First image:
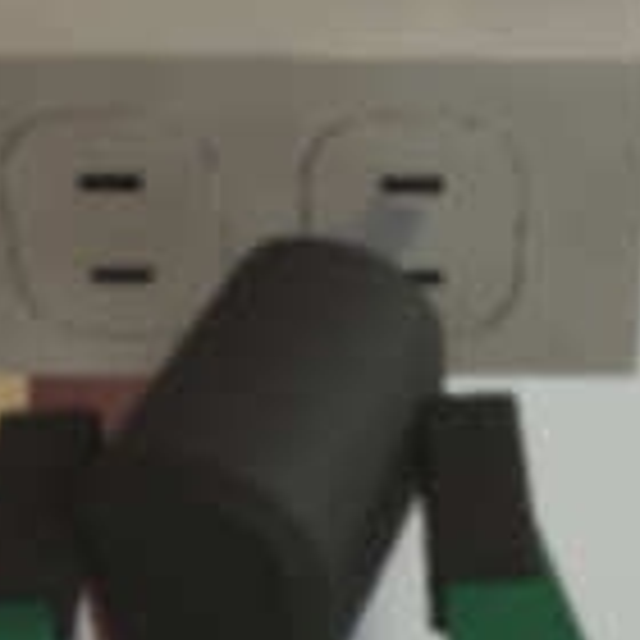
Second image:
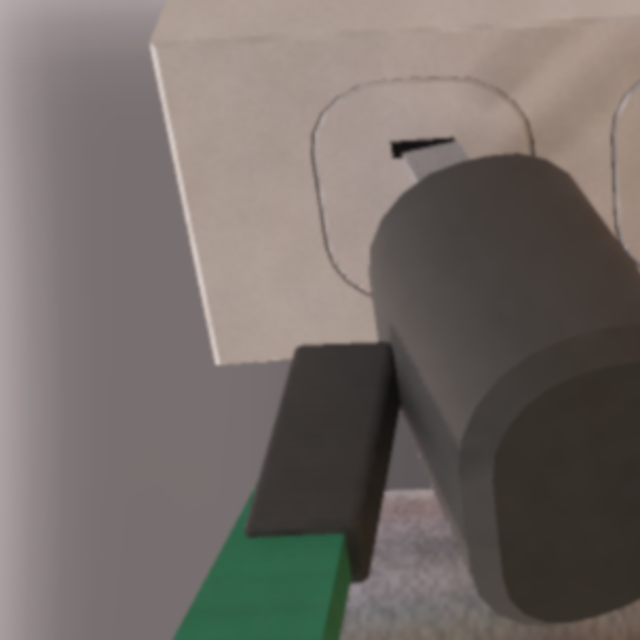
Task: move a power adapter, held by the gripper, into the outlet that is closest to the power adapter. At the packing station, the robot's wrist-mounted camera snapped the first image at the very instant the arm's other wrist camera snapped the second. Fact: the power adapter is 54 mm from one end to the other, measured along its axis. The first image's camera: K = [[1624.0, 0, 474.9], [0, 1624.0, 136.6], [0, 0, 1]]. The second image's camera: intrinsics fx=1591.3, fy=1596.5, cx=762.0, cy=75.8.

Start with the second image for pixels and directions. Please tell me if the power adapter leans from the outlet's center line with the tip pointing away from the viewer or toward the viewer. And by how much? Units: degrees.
away, 5°

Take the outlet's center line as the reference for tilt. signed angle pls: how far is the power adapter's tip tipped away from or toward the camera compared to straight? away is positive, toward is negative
+5°

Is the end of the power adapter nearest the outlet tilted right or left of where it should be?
left

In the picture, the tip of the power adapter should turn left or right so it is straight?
right

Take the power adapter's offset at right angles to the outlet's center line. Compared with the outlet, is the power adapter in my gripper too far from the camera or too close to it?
It's too close to the camera.

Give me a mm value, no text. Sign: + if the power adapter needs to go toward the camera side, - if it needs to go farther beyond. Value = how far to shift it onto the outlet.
-1.3
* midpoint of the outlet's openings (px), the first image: [412, 231]
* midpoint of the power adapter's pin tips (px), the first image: [402, 254]
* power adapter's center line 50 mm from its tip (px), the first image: [210, 579]
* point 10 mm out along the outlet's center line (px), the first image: [410, 283]
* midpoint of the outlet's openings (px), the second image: [428, 194]
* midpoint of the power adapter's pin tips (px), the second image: [435, 199]
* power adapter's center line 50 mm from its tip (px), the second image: [588, 471]
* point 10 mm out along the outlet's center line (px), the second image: [424, 245]
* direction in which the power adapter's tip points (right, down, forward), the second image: [-0.43, -0.42, 0.80]
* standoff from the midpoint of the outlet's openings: 2.9 mm
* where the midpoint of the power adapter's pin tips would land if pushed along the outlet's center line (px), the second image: [436, 185]
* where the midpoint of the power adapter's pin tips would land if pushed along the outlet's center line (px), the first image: [403, 239]
